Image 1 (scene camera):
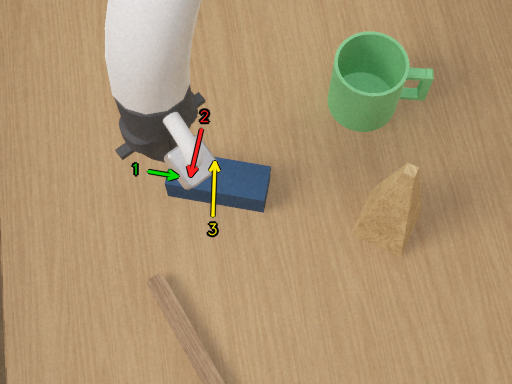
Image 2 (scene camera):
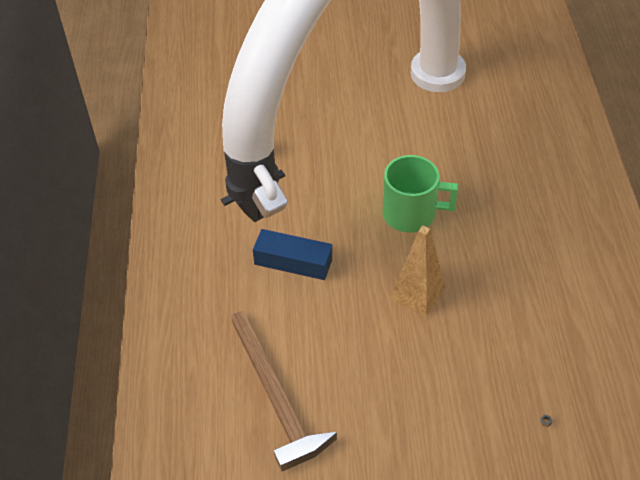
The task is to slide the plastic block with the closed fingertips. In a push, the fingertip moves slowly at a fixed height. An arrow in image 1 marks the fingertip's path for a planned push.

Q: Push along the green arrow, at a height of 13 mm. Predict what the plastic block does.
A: It slides along with almost no turn.
